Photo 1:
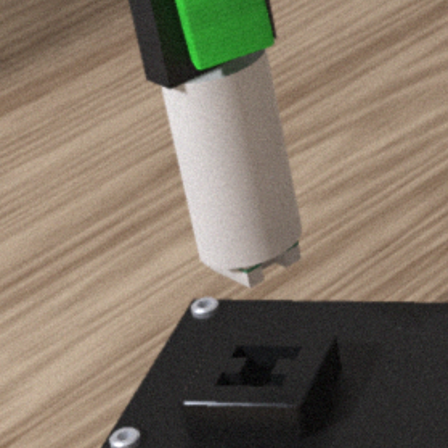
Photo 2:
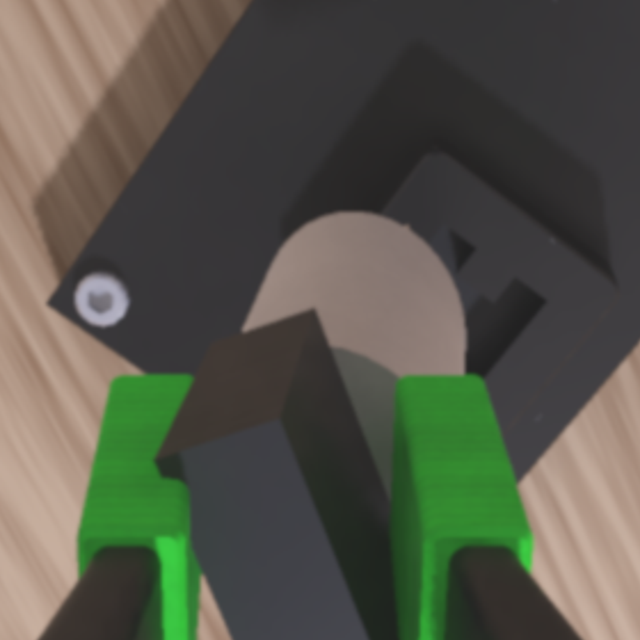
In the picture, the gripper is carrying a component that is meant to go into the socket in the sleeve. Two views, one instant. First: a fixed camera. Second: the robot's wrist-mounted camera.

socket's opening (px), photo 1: x=258, y=365
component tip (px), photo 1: x=256, y=265
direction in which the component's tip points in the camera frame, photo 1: [0.11, 0.90, 0.42]
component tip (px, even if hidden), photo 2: x=366, y=308
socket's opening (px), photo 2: x=455, y=313
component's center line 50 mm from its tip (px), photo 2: x=328, y=483
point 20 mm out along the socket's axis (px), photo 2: x=456, y=364
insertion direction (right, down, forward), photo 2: [0.10, -0.38, 0.92]
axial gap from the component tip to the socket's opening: 19 mm
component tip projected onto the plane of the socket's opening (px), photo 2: x=373, y=264
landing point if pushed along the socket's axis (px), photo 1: x=270, y=336
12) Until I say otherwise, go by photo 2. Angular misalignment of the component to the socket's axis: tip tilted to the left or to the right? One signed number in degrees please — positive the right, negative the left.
1
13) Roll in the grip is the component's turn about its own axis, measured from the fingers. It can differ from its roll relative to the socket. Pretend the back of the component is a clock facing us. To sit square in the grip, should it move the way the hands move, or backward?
It should move the way the hands move, 21°.
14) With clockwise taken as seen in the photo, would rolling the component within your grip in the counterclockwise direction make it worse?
Yes
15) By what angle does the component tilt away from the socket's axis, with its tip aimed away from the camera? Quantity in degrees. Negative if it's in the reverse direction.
0
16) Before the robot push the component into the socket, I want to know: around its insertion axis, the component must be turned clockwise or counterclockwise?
Counterclockwise
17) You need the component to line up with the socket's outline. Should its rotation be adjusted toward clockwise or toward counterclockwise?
It should be adjusted toward counterclockwise.
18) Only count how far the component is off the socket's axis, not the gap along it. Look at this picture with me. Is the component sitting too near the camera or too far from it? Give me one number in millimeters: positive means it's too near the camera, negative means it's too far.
+5 mm
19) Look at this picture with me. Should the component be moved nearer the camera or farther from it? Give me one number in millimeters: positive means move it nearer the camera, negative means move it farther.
-5 mm
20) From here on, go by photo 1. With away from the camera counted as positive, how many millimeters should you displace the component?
-11 mm
